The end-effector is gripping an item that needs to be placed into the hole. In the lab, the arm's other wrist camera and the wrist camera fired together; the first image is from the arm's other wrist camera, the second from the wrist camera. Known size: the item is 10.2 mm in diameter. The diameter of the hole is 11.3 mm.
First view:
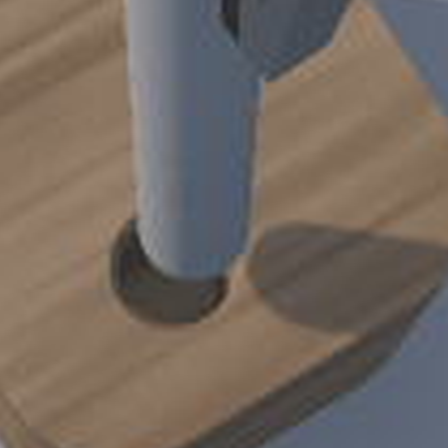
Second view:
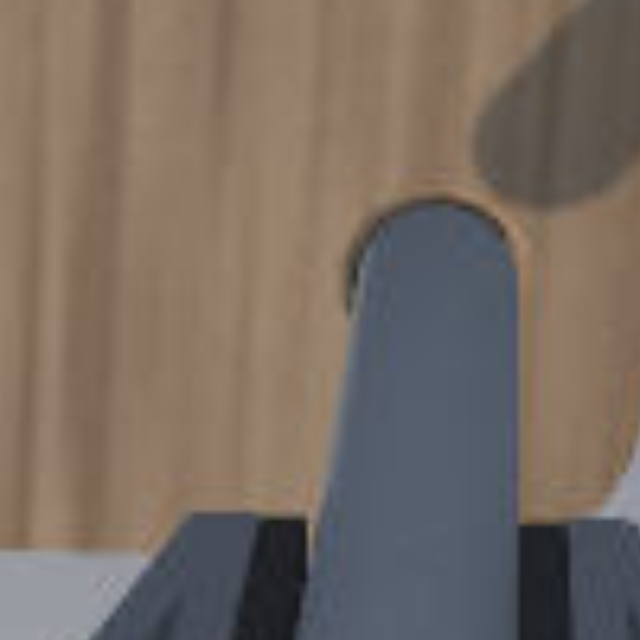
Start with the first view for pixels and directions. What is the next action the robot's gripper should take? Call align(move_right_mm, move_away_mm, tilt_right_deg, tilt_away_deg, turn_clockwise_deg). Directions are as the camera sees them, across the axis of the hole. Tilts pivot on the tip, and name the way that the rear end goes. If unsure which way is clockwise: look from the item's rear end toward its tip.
align(-0.9, -1.9, 5, -5, 0)
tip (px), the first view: (194, 228)
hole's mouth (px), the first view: (176, 266)
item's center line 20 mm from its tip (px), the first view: (194, 138)
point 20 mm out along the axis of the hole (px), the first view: (189, 205)
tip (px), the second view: (438, 283)
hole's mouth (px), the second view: (437, 279)
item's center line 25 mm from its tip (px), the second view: (427, 410)
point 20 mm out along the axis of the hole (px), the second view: (466, 376)
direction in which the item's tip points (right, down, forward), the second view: [-0.01, -0.30, 0.95]
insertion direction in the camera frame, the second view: [-0.13, -0.31, 0.94]
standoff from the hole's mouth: 7 mm
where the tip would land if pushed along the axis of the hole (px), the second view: (428, 251)
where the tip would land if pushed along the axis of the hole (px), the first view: (189, 249)

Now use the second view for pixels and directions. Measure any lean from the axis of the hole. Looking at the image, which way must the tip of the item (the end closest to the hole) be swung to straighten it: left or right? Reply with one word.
left

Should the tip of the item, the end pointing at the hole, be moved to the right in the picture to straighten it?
No
